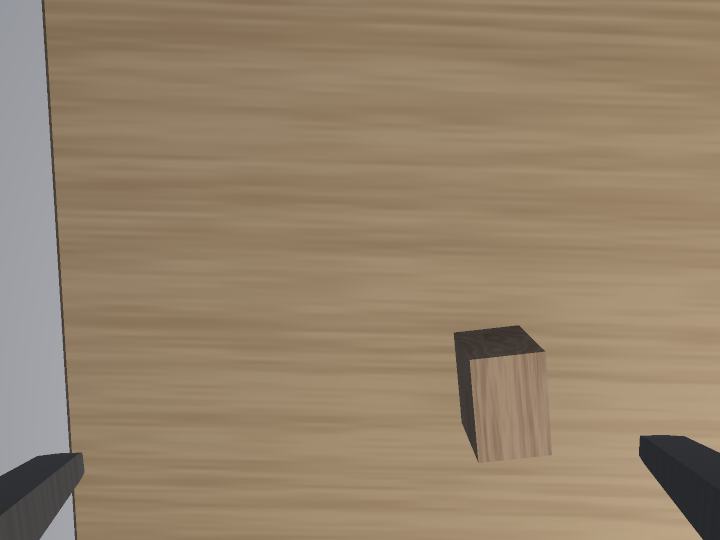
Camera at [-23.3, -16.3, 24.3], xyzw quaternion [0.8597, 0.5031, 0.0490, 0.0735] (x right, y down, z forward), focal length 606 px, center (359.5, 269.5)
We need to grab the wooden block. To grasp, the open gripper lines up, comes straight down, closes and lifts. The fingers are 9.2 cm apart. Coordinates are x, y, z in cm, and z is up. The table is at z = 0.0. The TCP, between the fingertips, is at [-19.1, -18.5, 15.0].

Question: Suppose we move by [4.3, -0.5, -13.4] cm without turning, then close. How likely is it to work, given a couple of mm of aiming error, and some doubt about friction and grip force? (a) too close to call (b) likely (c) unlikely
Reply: c

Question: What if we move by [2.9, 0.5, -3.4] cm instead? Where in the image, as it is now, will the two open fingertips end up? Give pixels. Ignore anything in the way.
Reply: [238, 480] and [641, 468]

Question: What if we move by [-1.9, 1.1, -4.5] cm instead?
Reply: [162, 278] and [557, 266]

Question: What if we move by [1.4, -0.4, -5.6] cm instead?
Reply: [194, 408] and [546, 397]

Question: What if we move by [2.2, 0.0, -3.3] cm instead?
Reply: [202, 469] and [611, 456]
